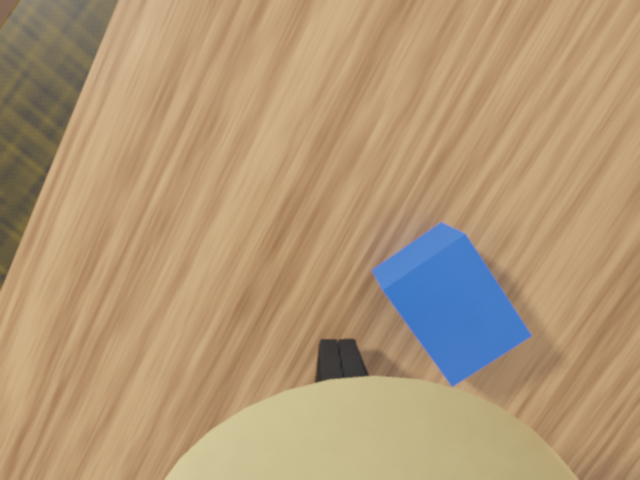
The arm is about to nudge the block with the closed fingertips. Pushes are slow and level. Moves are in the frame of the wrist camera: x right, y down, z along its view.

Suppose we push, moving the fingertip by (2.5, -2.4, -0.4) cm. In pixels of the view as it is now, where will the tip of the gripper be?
(411, 299)

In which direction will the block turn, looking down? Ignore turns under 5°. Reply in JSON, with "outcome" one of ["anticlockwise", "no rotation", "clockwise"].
{"outcome": "clockwise"}

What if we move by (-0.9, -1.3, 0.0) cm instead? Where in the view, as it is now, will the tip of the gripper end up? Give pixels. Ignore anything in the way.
(310, 331)

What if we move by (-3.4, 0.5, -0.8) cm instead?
(232, 390)

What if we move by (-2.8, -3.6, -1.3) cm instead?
(250, 267)

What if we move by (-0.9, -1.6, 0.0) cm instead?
(311, 321)
